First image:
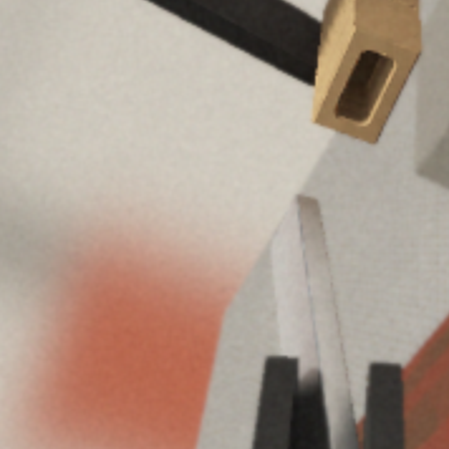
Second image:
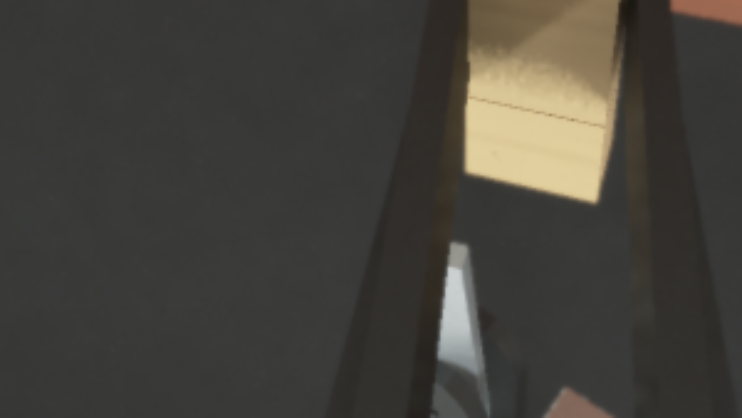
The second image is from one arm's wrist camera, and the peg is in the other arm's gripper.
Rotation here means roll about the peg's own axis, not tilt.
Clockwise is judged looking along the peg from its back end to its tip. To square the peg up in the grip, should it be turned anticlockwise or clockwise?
anticlockwise

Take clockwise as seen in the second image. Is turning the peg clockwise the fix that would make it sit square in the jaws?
yes

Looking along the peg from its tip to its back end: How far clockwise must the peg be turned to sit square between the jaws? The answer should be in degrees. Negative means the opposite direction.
20.3

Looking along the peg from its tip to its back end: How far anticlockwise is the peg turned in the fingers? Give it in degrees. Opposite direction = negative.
20.3
